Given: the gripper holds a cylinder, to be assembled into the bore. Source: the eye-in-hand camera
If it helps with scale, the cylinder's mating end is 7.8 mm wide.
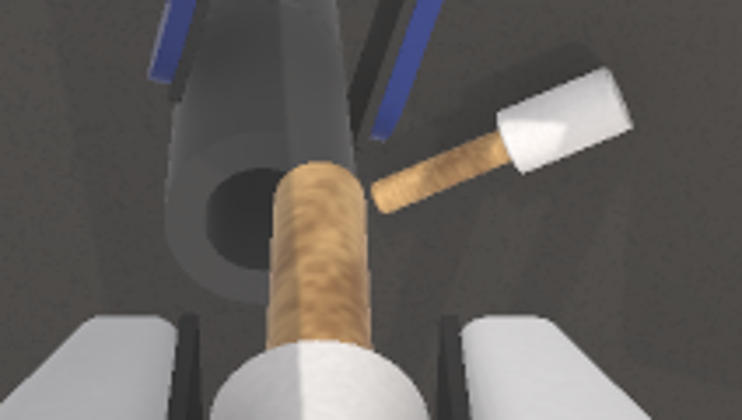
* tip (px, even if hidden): [319, 198]
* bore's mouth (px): [262, 220]
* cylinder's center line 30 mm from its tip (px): [319, 396]
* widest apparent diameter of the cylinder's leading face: 72 px
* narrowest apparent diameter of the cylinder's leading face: 63 px
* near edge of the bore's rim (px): [259, 168]
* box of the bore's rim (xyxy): [203, 168, 320, 270]
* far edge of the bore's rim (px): [264, 270]
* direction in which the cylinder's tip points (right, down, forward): [-0.01, -0.59, 0.81]
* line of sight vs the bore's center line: 29°
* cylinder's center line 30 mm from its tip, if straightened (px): [333, 396]
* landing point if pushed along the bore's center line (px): [318, 187]
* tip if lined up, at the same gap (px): [262, 231]

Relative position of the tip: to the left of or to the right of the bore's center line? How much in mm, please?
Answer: right, 5.1 mm

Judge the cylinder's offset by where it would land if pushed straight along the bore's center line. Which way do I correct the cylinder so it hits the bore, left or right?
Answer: left

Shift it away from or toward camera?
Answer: Away

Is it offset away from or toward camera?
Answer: Toward
